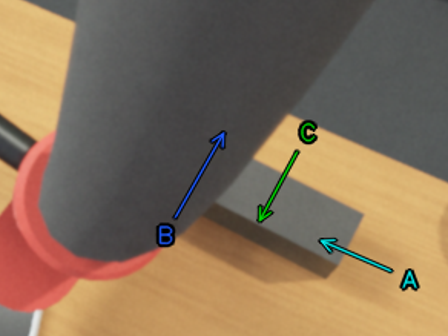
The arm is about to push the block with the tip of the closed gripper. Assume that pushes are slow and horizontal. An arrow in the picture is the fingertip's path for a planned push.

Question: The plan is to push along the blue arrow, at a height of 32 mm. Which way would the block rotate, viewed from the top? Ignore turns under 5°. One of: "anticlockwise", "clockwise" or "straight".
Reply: clockwise
